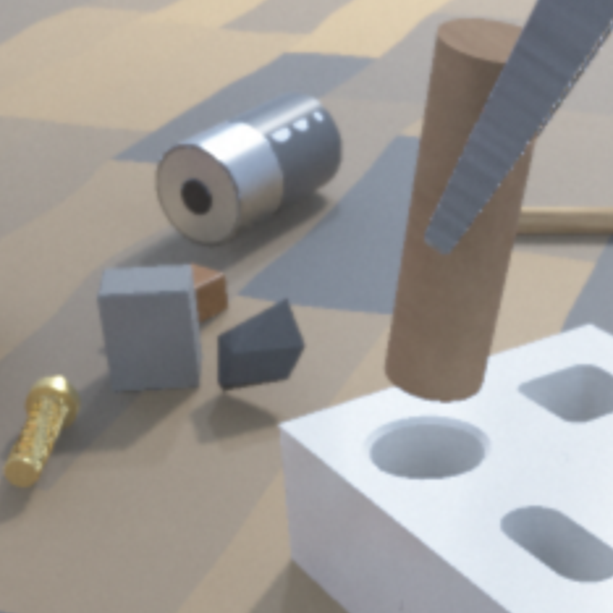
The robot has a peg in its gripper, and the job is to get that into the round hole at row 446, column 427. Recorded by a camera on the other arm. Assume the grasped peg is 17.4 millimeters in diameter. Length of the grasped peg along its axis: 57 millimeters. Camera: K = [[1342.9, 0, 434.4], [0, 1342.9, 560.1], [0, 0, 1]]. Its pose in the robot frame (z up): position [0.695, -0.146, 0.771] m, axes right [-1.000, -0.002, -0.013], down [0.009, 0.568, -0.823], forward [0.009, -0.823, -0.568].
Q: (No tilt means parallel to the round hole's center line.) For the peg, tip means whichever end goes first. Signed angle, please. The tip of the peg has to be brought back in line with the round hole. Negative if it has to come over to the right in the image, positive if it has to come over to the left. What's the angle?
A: -10°
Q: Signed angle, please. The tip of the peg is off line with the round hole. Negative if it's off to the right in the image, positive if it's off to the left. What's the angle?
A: 10°
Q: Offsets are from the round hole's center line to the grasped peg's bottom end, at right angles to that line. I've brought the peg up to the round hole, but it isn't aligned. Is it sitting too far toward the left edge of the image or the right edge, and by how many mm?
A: The right edge, 1.5 mm
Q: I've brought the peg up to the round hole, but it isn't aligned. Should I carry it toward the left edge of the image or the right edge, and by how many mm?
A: The left edge, 1.5 mm
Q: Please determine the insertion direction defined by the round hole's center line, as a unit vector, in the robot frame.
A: [0.00, 0.00, -1.00]
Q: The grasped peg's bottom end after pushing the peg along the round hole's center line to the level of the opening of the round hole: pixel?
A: (435, 488)
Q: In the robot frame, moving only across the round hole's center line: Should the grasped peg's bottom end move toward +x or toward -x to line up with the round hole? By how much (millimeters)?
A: +x, 1.7 mm
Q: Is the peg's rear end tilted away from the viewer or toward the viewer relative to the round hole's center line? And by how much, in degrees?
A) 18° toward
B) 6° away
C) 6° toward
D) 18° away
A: C
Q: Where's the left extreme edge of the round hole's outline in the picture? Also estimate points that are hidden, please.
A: (369, 447)
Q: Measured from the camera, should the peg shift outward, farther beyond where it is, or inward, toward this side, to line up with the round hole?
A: Outward
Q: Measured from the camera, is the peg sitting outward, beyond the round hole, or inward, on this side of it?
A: Inward
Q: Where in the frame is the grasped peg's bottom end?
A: (434, 374)
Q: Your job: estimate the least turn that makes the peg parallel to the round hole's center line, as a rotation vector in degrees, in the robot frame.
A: [6, 10, 0]
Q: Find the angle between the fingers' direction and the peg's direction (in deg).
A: 19°
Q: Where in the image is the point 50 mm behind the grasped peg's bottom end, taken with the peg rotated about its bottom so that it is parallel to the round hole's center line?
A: (429, 75)
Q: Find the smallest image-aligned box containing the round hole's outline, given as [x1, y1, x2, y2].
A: [369, 418, 485, 476]
